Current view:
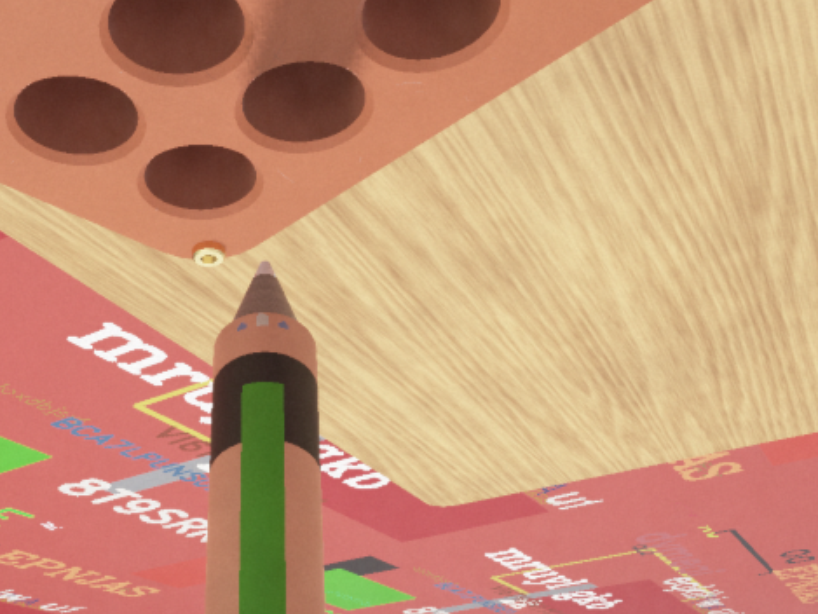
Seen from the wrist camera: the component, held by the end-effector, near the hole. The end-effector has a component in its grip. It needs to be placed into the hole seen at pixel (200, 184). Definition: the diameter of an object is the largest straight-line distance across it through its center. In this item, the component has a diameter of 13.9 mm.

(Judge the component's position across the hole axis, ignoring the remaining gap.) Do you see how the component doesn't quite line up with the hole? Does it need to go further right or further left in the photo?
It needs to go further left.

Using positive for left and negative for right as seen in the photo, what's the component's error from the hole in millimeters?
-9.1 mm

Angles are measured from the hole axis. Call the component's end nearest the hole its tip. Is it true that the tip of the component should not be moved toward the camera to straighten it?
No

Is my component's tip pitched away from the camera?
Yes.

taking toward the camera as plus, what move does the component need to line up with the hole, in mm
-9.3 mm

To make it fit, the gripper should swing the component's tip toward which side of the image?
Left
